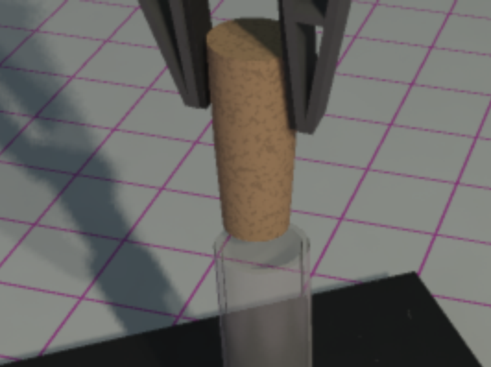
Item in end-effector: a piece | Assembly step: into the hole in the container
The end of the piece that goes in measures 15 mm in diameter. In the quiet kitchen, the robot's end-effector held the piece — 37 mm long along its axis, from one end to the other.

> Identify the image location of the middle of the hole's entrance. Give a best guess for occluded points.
(261, 245)
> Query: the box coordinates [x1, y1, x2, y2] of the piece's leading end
[222, 203, 289, 241]
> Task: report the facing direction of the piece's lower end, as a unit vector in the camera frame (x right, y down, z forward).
[-0.03, 0.71, 0.70]
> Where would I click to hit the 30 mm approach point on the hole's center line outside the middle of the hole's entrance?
(254, 101)
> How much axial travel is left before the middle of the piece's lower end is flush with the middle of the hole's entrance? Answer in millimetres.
2 mm
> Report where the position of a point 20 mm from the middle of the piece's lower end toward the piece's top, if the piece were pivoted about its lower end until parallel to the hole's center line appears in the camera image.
(251, 128)
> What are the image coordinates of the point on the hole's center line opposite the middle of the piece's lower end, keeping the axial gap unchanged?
(261, 234)
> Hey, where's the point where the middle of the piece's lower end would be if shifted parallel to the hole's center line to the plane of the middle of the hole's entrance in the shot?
(256, 232)
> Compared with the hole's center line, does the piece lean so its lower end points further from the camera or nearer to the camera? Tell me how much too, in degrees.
1° further
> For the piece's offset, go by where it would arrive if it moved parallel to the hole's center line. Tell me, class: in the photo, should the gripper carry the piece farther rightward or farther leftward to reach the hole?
It should carry it farther rightward.
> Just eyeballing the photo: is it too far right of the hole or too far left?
It's too far left.
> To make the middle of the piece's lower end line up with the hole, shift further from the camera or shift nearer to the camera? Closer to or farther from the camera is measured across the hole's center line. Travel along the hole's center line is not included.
Nearer
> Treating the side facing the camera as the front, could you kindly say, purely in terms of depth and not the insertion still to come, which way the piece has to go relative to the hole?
Toward the front
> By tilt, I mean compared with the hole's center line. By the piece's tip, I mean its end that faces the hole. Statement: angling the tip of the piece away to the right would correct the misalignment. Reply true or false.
true
